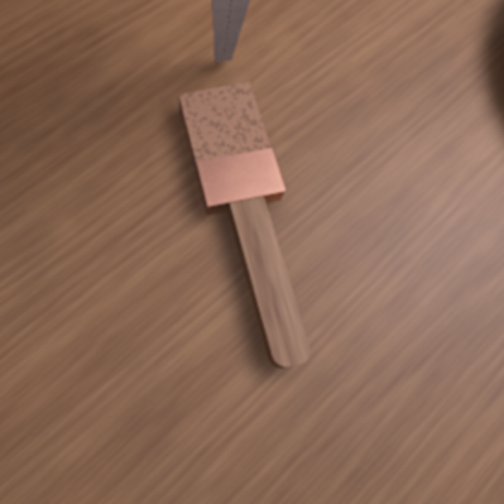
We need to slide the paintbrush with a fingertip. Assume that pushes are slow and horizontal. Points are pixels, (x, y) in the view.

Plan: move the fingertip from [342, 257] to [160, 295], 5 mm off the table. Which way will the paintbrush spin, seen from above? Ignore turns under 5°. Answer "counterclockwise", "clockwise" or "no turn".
clockwise
